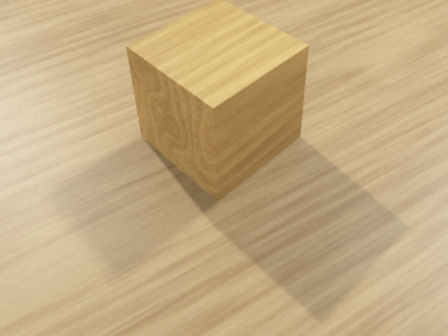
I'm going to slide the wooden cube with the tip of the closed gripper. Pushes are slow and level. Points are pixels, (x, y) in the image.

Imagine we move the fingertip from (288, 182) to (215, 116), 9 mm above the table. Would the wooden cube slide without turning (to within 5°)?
Yes
